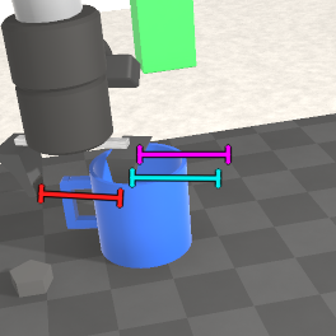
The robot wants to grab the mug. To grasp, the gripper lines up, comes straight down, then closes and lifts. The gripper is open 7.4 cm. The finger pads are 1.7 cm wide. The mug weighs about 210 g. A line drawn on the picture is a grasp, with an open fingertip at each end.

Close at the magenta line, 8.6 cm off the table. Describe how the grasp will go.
The fingers miss it, and close on air.
